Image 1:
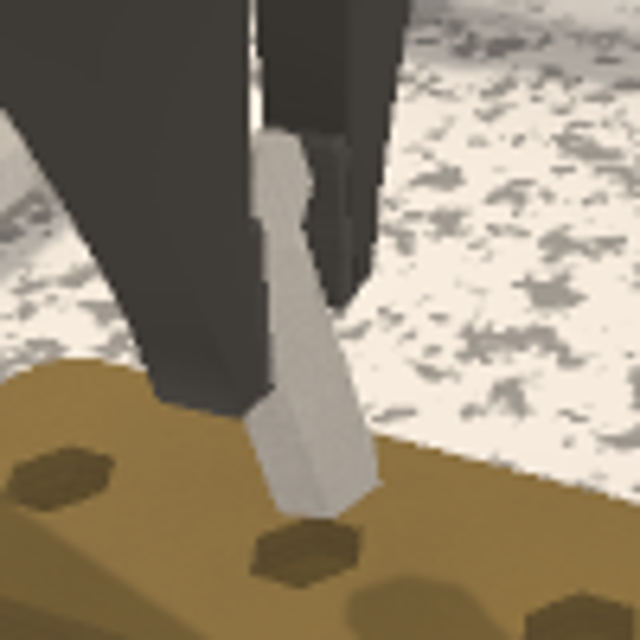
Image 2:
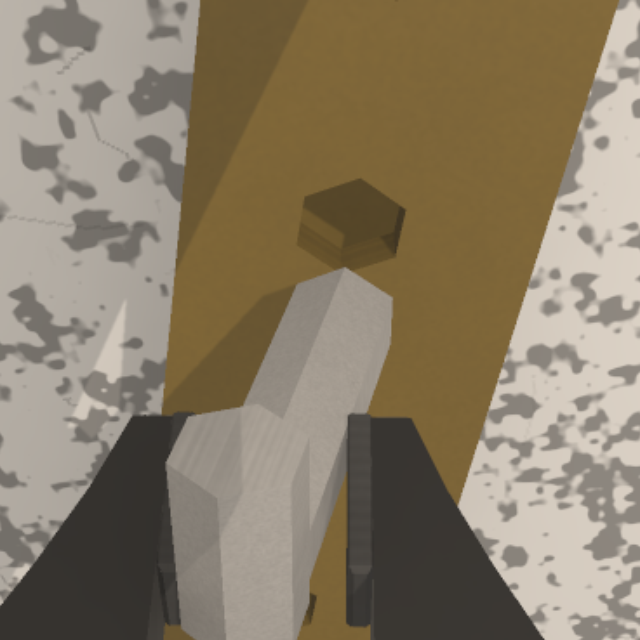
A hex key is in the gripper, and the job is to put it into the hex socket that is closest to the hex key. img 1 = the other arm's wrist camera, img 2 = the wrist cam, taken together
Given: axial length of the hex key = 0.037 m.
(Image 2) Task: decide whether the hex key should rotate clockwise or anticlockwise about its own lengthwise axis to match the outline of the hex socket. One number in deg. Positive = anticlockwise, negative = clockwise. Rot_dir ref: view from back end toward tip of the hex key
-9
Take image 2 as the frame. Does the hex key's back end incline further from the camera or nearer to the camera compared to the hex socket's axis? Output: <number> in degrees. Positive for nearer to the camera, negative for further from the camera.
3
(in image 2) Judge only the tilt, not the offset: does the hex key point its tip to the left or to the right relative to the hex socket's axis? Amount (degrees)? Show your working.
Tip at [345, 310]
30 mm back along its center line: [251, 550]
If it were straight, that would be at [349, 573]
The difference has a component of 97.2 px to the left
At about 14.07 px/mm, that's 97.2 / 14.07 = 6.9 mm
Its back end leans asin(6.9 / 30) = 13° that way, so its tip points to the right
=> right, 13°
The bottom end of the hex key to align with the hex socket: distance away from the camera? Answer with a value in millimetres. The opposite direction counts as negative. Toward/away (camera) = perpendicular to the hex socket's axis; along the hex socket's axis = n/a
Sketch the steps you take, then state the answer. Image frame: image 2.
Image 2: tip at [345, 310], hex socket at [350, 227]
Image 1: tip at [328, 482], hex socket at [306, 551]
Let g be the gap along the axis, d the offset away from image 2's camera, and s the offset to the right in image 2
s ≈ -0.6 mm
In image 2 it looks 6.9 mm out along the axis: 0.58 g + 0.82 d = 6.9
In image 1 it looks 5.1 mm out along the axis: 0.82 g - 0.29 d + 0.5 s = 5.1
Solving: g = 7.6 mm, d = 3.0 mm
=> -3.0
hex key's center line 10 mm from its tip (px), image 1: [298, 396]
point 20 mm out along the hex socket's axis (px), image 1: [282, 346]
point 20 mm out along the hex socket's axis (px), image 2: [353, 377]
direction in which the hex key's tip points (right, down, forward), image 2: [0.23, -0.67, 0.70]
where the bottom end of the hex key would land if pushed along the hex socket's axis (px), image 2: [344, 256]
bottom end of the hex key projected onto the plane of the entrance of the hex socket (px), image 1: [337, 560]
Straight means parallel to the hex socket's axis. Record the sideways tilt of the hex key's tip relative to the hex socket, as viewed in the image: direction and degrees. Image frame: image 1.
Right, 9°
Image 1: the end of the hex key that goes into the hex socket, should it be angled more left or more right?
left
